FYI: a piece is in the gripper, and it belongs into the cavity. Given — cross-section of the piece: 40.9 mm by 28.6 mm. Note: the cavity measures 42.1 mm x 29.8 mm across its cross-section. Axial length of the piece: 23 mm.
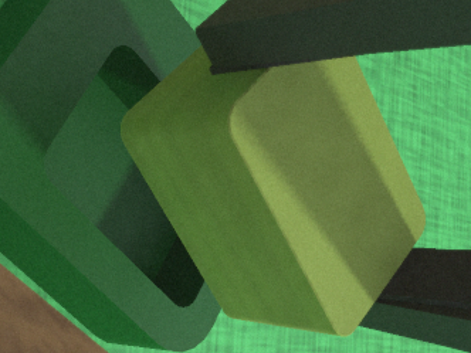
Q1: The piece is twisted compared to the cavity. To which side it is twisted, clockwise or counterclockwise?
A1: Clockwise

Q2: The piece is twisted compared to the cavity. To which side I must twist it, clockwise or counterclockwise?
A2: Counterclockwise

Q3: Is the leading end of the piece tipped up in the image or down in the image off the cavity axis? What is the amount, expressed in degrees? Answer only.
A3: up, 2°

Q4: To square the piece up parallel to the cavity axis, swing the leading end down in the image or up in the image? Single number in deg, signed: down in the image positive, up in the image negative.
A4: 2

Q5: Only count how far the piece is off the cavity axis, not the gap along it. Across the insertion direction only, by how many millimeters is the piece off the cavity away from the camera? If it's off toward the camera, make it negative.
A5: +1 mm

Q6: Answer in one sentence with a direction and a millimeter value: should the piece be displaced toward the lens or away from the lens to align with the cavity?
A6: It should be displaced 1 mm toward the lens.

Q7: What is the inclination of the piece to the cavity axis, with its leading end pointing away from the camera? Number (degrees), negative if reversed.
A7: 4

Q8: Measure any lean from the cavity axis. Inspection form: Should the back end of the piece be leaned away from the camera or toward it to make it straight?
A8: The back end should be leaned 4° away from the camera.

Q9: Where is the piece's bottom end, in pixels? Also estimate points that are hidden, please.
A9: (226,176)

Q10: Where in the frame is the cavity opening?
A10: (155,178)

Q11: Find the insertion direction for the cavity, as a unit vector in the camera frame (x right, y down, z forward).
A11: [-0.70, 0.07, 0.71]

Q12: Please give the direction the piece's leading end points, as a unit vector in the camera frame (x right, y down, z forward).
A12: [-0.65, 0.02, 0.76]

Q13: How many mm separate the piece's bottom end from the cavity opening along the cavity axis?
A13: 16 mm

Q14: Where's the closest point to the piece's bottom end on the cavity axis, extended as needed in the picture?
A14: (221,174)

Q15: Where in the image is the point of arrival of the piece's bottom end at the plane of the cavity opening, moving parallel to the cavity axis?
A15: (160,181)
